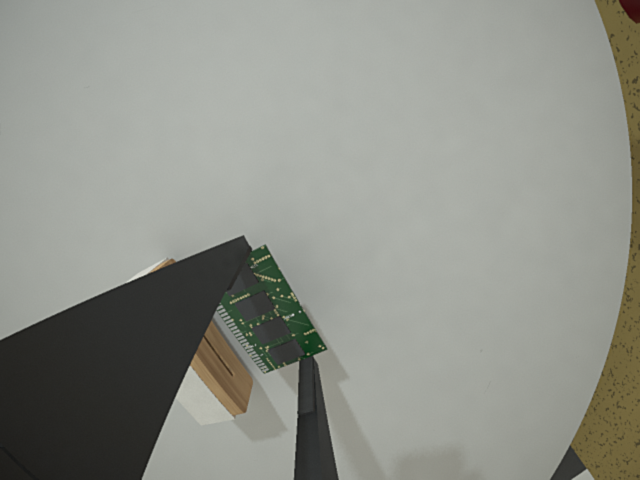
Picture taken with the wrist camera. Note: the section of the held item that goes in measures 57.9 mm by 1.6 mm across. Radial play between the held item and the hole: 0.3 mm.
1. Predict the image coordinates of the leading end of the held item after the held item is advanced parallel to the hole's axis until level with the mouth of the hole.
[198, 342]
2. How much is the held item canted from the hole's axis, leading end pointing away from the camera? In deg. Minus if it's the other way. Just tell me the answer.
0
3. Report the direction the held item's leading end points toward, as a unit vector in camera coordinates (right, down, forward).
[-0.90, 0.43, 0.08]
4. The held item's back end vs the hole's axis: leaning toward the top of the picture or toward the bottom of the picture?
up
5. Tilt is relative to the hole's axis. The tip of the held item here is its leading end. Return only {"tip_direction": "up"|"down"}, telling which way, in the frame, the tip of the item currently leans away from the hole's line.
{"tip_direction": "down"}
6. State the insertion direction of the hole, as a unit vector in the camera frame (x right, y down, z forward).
[-0.91, 0.40, 0.09]
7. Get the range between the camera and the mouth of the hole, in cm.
15.7 cm
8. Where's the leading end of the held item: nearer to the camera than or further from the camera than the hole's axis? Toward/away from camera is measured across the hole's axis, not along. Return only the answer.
nearer
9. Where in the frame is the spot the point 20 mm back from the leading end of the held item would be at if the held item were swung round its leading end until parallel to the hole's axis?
[269, 316]
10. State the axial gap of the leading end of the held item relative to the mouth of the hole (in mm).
19.8
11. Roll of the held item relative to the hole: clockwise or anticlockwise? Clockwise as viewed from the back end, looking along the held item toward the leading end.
anticlockwise
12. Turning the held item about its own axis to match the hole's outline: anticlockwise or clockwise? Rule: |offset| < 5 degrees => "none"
none
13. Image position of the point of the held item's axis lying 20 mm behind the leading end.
[268, 315]
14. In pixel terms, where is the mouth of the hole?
[204, 334]
